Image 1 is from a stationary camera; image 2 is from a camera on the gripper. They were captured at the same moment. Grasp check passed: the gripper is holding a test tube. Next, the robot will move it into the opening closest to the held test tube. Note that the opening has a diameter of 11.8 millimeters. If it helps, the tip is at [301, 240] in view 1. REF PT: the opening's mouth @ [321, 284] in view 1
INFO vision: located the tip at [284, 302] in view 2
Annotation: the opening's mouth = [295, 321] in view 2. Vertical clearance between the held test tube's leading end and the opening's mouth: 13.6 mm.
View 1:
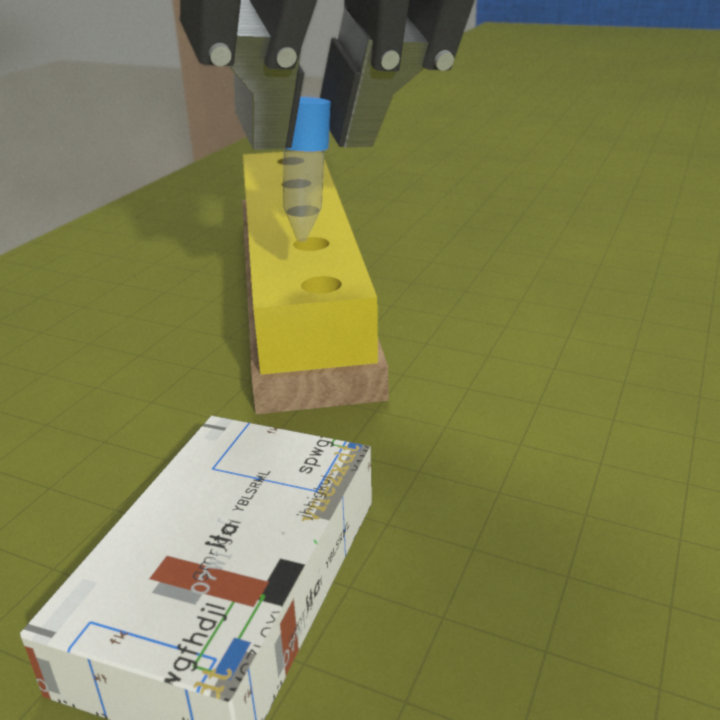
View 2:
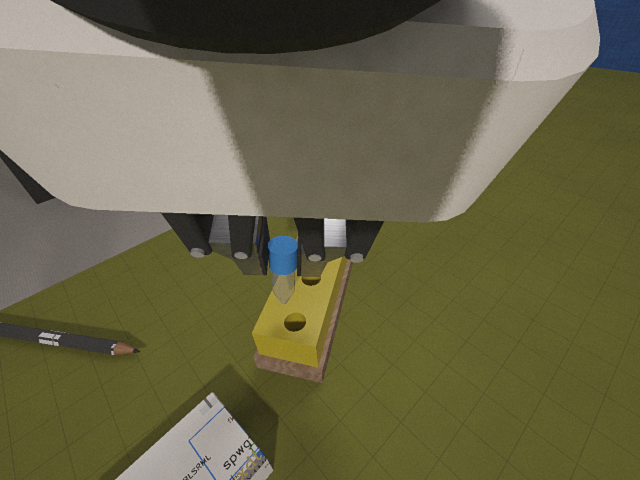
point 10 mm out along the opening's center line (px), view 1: [319, 252]
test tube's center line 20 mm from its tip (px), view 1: [303, 168]
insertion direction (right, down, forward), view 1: [0.03, 0.86, 0.51]
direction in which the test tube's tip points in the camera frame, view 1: [-0.06, 0.90, 0.43]
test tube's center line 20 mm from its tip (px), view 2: [283, 274]
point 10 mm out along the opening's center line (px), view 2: [293, 310]
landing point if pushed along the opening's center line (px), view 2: [287, 318]
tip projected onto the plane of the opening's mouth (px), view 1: [304, 284]

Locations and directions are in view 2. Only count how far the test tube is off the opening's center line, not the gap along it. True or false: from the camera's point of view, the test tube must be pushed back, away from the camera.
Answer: False

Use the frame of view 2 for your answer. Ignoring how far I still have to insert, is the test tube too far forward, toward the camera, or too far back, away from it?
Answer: It's too far back.

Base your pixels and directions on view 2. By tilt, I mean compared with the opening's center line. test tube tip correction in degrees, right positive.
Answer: 6.9

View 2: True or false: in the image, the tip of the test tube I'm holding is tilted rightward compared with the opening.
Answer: False

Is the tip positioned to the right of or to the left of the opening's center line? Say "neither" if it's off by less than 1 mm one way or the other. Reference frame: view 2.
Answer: left
